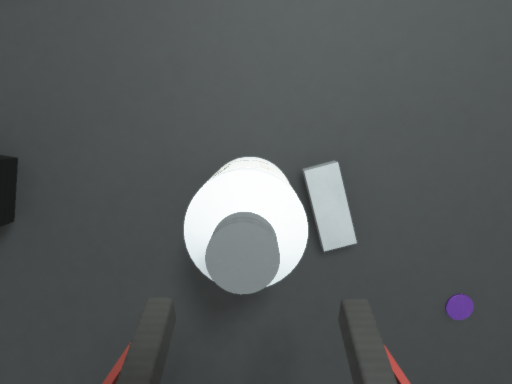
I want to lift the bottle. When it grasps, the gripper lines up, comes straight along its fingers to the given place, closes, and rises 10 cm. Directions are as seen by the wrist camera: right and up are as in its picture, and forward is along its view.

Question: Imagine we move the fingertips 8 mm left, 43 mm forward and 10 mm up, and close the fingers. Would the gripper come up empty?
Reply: Yes

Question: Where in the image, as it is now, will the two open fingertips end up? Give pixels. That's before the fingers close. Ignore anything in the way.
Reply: (178, 259) and (301, 259)
